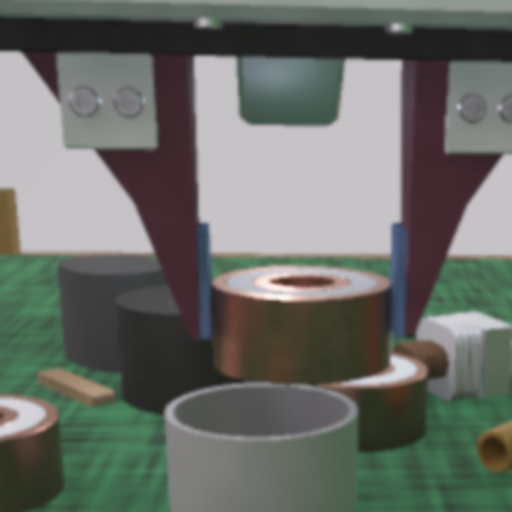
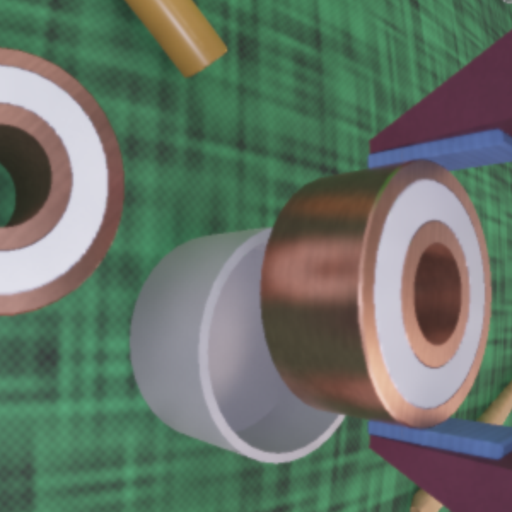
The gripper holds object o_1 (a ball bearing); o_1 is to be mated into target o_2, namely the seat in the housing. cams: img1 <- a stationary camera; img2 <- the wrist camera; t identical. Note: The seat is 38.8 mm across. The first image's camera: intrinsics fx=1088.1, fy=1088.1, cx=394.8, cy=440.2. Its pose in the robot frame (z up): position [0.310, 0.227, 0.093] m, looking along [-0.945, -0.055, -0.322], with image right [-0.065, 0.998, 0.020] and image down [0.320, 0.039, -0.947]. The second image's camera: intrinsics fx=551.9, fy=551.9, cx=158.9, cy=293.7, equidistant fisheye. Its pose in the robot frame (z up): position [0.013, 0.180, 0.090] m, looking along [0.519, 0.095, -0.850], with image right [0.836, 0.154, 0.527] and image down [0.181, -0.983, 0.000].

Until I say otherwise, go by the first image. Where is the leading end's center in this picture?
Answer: (302, 361)
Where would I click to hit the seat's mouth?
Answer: (262, 409)
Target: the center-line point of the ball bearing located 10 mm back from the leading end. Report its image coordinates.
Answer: (302, 316)
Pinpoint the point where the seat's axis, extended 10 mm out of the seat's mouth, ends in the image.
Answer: (261, 365)
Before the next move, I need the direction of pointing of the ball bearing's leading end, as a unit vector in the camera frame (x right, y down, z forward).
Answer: [-0.02, 0.95, 0.32]
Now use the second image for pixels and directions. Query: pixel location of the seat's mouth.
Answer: (295, 345)
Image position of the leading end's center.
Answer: (346, 294)
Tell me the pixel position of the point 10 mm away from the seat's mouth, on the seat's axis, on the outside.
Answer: (339, 349)
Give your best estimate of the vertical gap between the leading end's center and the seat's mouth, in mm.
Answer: 10.9
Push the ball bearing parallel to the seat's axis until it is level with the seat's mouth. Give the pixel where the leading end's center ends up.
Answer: (298, 294)
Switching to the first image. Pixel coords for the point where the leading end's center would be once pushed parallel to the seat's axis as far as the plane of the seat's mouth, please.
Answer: (303, 409)
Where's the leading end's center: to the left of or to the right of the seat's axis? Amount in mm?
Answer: 9.0 mm right
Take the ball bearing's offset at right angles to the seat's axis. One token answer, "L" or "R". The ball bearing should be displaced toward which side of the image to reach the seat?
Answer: L
